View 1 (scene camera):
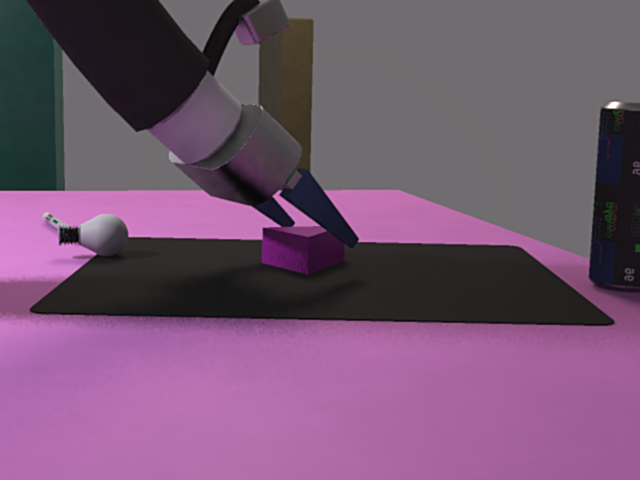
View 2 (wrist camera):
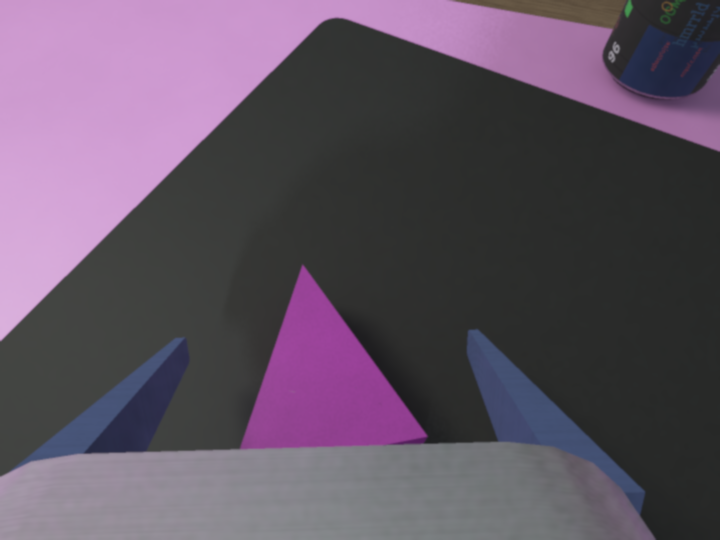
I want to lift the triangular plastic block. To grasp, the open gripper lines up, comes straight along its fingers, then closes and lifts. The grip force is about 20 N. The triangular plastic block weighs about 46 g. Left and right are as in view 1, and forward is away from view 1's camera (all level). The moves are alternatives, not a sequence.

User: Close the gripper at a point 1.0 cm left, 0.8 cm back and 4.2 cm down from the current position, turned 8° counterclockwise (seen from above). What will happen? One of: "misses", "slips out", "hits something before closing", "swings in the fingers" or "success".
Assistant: hits something before closing

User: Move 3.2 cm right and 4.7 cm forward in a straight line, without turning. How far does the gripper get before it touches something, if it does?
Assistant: All the way

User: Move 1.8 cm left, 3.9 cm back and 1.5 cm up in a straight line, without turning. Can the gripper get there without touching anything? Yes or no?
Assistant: Yes

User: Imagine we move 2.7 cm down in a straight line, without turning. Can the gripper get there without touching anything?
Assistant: No

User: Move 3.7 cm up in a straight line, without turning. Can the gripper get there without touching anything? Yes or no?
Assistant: Yes
